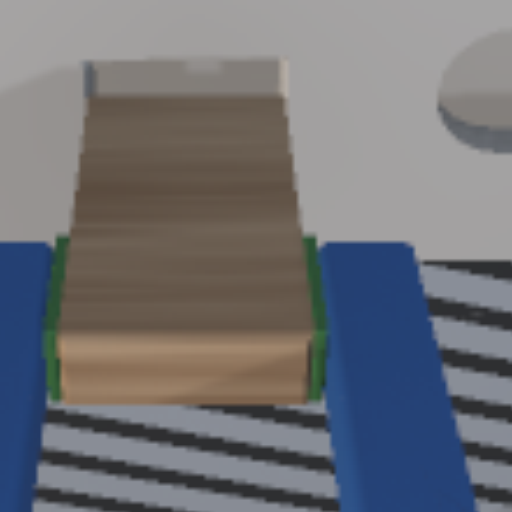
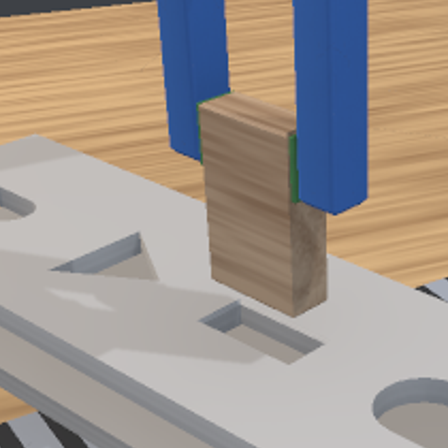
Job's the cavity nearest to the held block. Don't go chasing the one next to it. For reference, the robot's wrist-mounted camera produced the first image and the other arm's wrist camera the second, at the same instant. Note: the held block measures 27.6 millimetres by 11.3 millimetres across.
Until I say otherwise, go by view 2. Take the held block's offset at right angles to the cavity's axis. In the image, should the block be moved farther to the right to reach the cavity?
No

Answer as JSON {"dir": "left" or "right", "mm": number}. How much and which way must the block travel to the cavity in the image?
{"dir": "left", "mm": 2}

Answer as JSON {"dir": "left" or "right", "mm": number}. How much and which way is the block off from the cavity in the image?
{"dir": "right", "mm": 2}

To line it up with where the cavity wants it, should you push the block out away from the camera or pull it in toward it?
Pull in

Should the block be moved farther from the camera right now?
No
